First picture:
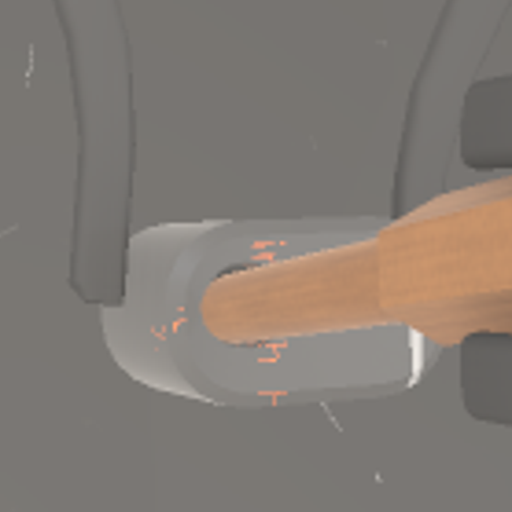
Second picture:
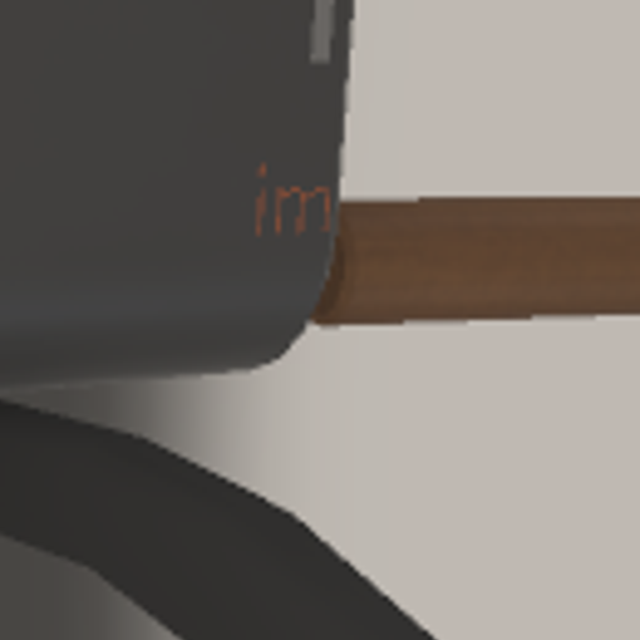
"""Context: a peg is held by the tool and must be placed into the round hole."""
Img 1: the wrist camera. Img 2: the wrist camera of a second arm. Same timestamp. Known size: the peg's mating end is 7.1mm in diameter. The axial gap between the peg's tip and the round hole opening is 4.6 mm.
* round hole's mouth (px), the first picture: [246, 305]
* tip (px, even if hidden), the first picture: [234, 308]
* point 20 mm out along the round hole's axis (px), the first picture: [314, 311]
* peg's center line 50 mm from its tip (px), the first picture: [428, 272]
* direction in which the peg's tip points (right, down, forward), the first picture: [-0.42, 0.06, 0.91]
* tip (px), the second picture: [313, 263]
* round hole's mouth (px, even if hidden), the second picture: [251, 215]
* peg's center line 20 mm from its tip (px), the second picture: [595, 256]
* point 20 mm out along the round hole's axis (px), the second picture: [523, 202]
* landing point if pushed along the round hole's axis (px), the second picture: [247, 267]
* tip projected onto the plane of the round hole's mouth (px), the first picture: [220, 307]
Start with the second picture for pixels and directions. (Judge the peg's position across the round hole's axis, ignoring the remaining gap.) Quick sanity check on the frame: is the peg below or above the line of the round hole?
Below
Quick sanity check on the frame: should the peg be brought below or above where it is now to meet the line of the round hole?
Above
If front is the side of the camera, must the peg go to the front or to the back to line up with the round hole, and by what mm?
To the front, 1 mm.
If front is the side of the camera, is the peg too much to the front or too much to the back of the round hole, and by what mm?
Too much to the back, 1 mm.
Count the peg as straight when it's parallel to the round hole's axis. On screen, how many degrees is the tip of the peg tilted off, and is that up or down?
2°, up
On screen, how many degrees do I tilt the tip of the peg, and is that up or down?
2°, down
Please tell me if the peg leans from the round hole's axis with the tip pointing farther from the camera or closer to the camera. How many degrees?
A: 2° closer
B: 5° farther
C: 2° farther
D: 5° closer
B
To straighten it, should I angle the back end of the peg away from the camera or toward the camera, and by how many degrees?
Away from the camera, 5 degrees
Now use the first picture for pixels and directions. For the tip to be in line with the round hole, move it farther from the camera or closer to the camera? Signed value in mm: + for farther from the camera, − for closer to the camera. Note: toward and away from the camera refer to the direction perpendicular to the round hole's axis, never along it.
3
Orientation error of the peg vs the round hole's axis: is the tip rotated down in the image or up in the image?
down
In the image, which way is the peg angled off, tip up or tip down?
Tip down
